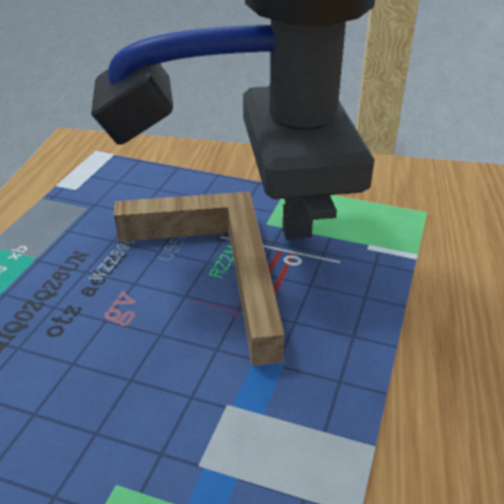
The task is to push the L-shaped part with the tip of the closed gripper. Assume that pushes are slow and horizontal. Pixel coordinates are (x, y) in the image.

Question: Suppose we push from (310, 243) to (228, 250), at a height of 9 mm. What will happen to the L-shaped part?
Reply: It slides along with almost no turn.
